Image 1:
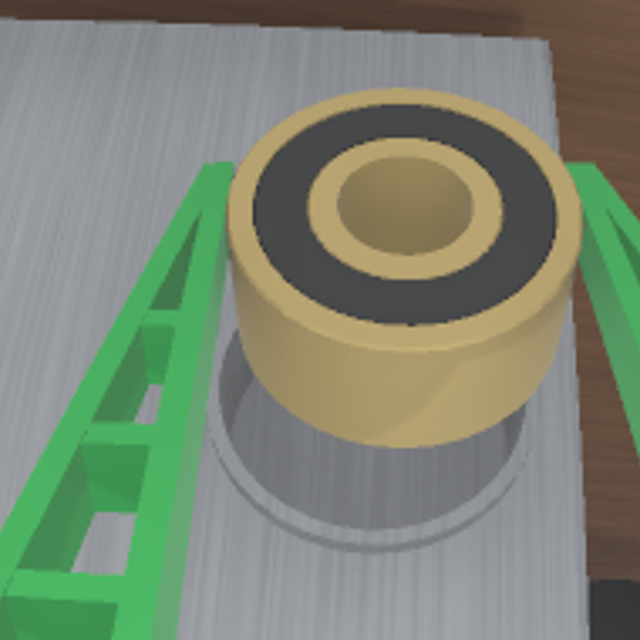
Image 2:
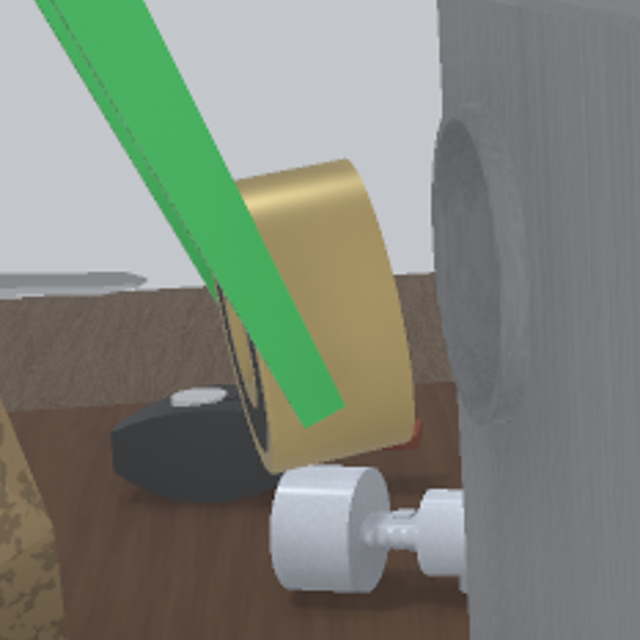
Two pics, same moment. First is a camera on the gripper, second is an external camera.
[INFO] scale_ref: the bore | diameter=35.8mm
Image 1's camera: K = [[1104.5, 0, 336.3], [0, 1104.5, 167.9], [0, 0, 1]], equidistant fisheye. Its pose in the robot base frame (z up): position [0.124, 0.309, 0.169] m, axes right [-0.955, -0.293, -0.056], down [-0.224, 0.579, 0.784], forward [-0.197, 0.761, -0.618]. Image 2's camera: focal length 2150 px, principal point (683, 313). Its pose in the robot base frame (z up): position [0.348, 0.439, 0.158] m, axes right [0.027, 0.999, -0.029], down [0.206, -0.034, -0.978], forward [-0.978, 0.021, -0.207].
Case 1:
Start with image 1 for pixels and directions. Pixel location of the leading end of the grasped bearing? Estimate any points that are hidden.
(399, 308)
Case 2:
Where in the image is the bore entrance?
(373, 384)
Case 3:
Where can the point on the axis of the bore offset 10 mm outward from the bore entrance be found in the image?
(376, 342)
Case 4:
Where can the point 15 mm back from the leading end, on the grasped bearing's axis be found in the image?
(404, 215)
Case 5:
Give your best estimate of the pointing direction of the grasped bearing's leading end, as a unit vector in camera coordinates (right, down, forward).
[0.01, 0.71, 0.70]
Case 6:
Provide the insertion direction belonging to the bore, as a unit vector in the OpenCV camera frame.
[-0.01, 0.62, 0.79]
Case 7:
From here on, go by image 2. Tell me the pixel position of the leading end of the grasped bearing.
(374, 300)
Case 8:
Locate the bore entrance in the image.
(465, 265)
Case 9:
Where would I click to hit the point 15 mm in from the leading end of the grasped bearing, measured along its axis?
(251, 327)
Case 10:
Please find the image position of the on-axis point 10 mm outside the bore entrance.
(384, 272)
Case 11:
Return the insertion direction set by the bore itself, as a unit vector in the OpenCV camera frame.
[0.95, -0.09, 0.30]
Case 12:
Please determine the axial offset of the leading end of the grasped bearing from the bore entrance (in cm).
1.10 cm
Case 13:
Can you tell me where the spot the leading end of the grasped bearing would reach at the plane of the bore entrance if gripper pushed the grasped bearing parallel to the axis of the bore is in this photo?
(462, 292)
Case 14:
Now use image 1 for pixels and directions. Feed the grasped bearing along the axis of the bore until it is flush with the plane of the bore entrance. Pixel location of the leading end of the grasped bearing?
(394, 356)
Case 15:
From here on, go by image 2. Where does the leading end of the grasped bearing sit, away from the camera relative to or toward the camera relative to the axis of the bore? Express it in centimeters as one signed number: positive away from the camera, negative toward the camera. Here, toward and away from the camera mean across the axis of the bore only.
0.30
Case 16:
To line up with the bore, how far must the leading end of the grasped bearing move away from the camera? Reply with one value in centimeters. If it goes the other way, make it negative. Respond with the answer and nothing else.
-0.30
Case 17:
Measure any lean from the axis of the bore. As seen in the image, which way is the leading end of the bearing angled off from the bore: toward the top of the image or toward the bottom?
top
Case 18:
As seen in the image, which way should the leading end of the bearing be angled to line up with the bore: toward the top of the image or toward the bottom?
bottom
